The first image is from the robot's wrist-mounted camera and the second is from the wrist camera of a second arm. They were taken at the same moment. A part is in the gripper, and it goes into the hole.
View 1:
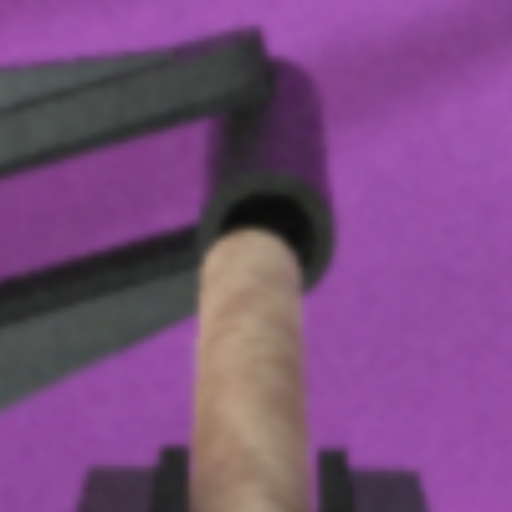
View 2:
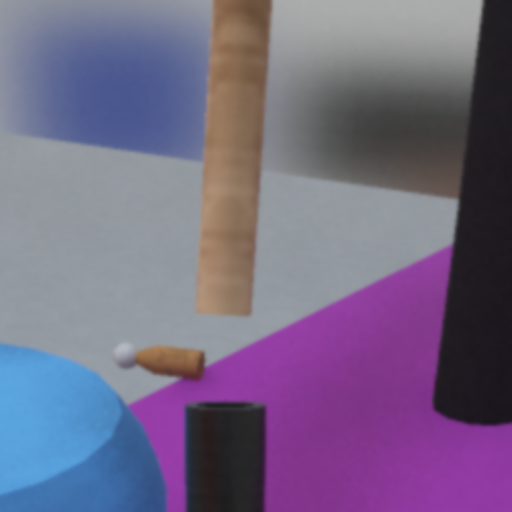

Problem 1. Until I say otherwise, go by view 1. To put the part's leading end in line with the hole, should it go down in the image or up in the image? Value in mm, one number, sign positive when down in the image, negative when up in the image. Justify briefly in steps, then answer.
Tip at [250, 277], hole at [267, 238]
Gap along the axis ≈ 12.1 mm
Pushed straight in, it lands at [251, 240]
Its miss has a component of 1.1 px down in the image
Scale that way ≈ 12.08 px/mm
Offset = 1.1 / 12.08 = 0.1 mm
Answer: -0.1
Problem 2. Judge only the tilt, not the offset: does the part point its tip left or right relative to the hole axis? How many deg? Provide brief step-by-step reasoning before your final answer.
Tip at [250, 277]
30 mm back along its center line: [251, 421]
If it were straight, that would be at [248, 393]
The difference has a component of 2.2 px right
At about 15.37 px/mm, that's 2.2 / 15.37 = 0.1 mm
Its tail end leans asin(0.1 / 30) = 0° that way
Answer: 0°
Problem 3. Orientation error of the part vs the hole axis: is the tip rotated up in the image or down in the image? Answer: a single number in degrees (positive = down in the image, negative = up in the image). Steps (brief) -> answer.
Tip at [250, 277]
30 mm back along its center line: [251, 421]
If it were straight, that would be at [248, 393]
The difference has a component of 28.8 px down in the image
At about 14.69 px/mm, that's 28.8 / 14.69 = 2.0 mm
Its tail end leans asin(2.0 / 30) = 4° that way, so its tip points up in the image
Answer: -4
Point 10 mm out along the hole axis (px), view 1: [267, 269]
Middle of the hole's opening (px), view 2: [225, 404]
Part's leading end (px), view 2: [223, 314]
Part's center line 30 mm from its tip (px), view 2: [238, 71]
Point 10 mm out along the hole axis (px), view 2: [225, 330]
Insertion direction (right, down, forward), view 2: [0.00, 0.98, 0.22]
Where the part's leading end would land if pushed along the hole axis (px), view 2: [223, 405]
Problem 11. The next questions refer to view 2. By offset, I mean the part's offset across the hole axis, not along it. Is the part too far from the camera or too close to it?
Too close to the camera, by 1.2 mm.
